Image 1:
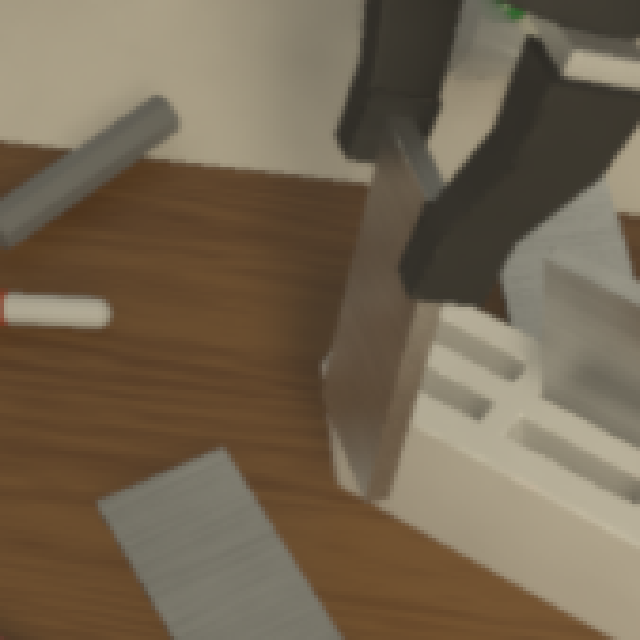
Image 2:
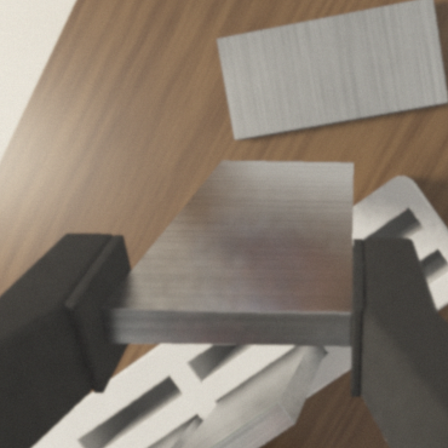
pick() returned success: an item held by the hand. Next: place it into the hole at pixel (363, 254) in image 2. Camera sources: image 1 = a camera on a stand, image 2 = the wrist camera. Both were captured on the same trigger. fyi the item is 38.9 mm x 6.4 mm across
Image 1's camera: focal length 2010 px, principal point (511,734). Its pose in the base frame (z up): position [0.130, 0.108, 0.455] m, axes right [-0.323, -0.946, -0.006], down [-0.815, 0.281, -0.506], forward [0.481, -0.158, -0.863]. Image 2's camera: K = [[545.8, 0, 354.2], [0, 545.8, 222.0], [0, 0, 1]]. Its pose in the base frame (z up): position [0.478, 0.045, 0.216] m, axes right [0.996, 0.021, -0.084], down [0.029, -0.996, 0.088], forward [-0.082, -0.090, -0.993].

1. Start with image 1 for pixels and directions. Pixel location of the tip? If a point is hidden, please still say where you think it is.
(354,447)
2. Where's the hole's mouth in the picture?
(424,377)
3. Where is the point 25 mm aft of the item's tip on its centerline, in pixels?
(373,371)
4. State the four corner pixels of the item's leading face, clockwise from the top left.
(320,395), (344,395), (388,500), (364,502)
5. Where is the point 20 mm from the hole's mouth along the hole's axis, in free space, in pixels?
(420,325)
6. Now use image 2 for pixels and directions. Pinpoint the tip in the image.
(288,171)
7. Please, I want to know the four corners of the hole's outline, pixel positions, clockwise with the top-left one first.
(305,280), (409,207), (423,227), (319,300)
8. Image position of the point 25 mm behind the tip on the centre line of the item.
(276,200)
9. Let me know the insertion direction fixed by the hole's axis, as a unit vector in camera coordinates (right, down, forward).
[0.08, -0.09, 0.99]
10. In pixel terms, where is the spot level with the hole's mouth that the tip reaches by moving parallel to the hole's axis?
(293,171)
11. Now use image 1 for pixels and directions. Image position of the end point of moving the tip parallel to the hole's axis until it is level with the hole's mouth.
(356,467)
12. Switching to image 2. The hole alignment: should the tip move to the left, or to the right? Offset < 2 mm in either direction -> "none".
Right
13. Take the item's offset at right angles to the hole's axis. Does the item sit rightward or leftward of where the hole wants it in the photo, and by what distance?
Leftward, 22.1 mm
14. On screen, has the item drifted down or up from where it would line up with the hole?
Up
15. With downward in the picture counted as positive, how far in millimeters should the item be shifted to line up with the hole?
+25.8 mm
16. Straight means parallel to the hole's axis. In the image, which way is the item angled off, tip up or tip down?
Tip up
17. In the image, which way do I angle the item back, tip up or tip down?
Tip down
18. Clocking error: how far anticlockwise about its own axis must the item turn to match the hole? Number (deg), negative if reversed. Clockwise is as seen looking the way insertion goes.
37
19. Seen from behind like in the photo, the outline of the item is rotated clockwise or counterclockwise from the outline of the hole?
clockwise
